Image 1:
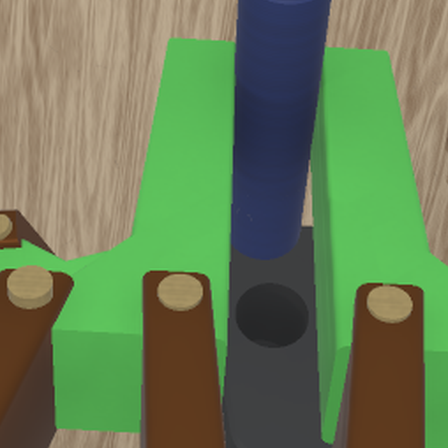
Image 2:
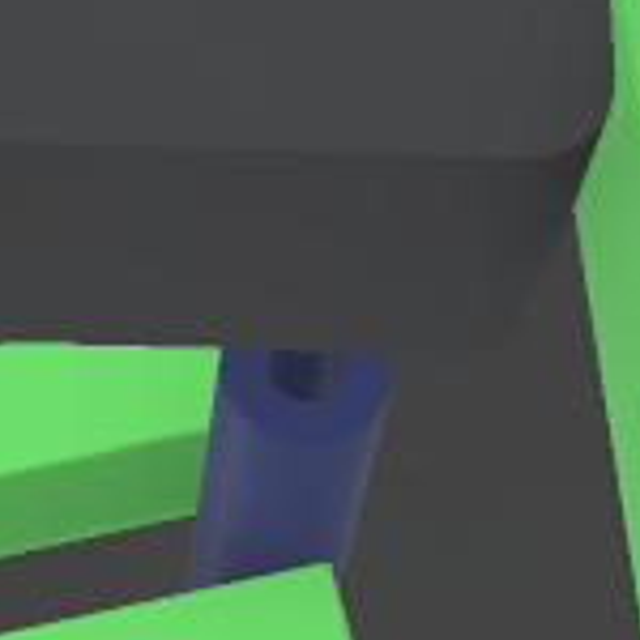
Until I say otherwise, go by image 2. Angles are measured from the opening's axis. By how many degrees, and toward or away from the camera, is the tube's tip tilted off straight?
2.2 degrees, away from the camera.
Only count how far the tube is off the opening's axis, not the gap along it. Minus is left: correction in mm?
-5 mm
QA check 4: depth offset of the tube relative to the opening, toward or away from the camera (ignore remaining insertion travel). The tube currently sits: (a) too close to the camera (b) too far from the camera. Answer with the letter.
a
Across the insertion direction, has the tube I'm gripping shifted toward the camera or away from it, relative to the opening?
It has shifted toward the camera.
